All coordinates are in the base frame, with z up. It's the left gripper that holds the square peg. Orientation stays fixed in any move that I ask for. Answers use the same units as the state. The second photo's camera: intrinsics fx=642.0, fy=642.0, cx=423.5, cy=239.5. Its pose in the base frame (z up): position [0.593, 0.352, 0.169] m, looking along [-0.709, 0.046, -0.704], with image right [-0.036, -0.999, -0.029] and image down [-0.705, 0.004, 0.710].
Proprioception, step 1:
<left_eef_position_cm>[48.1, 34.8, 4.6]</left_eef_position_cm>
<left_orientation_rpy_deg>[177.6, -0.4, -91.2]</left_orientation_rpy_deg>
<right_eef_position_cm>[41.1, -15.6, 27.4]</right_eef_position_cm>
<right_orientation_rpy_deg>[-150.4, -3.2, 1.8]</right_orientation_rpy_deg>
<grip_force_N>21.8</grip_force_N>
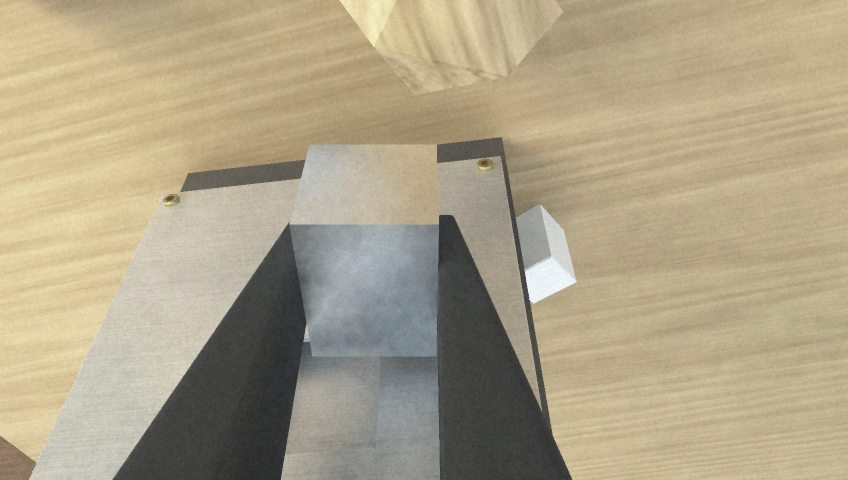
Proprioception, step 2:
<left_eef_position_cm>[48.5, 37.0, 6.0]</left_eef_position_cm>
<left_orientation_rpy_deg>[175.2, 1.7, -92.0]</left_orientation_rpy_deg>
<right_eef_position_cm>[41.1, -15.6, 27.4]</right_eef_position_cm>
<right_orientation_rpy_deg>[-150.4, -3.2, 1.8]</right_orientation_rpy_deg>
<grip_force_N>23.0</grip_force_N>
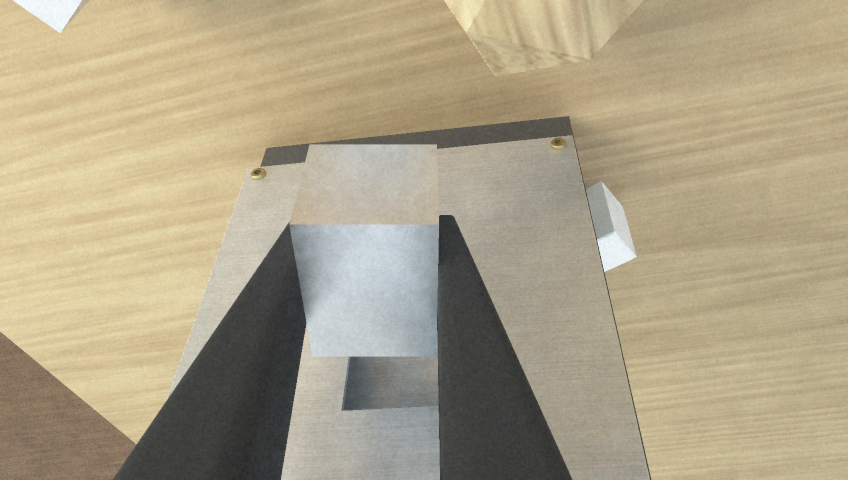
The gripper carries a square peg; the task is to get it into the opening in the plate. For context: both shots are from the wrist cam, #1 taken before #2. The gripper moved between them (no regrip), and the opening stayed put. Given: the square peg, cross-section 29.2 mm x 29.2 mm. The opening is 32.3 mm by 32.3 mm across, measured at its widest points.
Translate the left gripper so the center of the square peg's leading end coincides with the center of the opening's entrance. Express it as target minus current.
[-1.1, -0.8, 0.5]
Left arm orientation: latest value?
[175.2, 1.7, -92.0]
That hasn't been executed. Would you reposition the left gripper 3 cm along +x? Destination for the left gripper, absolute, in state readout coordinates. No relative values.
[51.5, 37.0, 6.0]
